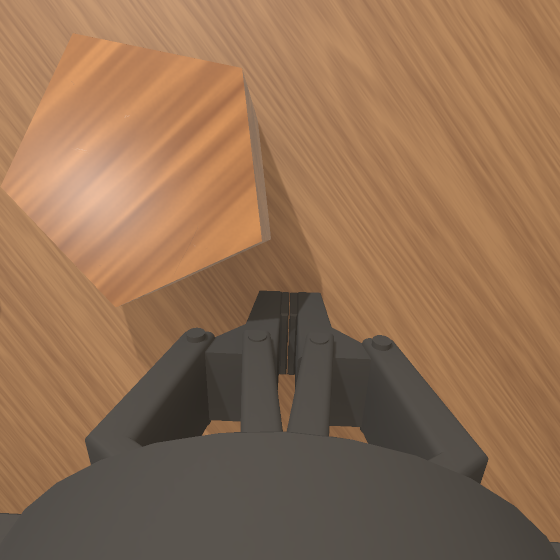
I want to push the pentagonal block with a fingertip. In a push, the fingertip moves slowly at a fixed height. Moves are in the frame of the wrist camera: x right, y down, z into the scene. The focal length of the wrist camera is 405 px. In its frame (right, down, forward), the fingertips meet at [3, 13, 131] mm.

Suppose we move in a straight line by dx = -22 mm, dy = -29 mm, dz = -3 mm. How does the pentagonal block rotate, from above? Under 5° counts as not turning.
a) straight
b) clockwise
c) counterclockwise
a

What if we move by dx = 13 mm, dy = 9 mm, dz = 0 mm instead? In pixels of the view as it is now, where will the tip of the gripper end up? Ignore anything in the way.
[328, 349]
